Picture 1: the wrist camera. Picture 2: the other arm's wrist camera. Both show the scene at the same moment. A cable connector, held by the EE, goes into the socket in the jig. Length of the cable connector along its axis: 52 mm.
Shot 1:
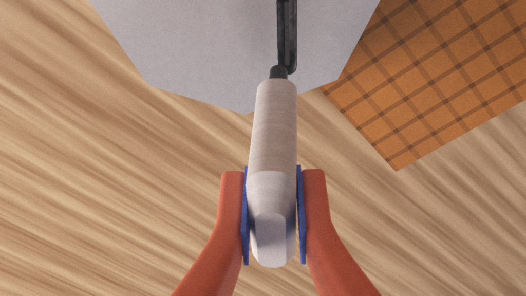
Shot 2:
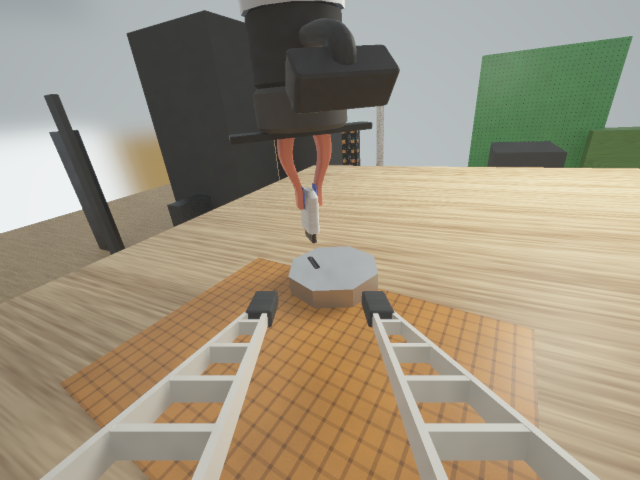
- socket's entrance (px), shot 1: [287, 35]
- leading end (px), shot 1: [279, 103]
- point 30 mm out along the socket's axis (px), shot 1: [290, 85]
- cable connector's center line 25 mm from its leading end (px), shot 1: [276, 160]
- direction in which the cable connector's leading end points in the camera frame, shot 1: [0.06, -0.67, 0.74]
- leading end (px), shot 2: [310, 238]
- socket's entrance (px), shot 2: [313, 262]
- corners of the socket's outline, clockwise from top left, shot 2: [306, 257], [311, 256], [320, 267], [315, 269]
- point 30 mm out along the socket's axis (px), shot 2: [310, 235]
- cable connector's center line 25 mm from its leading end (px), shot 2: [309, 215]
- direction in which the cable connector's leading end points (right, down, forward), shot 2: [0.04, 0.93, 0.36]
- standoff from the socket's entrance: 21 mm
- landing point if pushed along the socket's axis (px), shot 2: [312, 256]
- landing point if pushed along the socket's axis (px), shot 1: [278, 68]
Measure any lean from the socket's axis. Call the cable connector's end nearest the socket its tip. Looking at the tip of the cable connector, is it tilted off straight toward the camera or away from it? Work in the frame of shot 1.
Toward
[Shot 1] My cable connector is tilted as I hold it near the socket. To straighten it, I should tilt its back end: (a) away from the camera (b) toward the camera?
b
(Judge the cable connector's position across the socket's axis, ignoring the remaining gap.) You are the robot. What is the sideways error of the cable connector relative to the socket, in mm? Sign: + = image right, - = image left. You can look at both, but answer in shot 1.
-3 mm
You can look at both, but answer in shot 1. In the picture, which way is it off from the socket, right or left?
left
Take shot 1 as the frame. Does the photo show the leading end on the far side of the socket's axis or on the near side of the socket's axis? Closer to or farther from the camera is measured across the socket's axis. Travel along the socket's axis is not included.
far side
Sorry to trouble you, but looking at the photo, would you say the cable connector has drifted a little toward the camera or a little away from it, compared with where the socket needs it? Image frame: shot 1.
away
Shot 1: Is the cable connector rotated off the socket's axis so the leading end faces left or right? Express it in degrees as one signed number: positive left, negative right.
-3
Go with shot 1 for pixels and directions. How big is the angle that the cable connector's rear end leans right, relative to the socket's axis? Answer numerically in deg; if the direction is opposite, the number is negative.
-3
